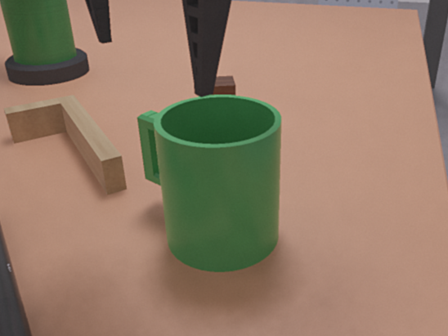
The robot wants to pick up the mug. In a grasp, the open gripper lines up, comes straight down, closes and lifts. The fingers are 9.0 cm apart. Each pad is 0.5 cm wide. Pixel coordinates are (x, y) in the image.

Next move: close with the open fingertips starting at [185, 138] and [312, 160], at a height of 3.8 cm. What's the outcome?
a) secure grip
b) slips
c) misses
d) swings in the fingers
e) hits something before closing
c
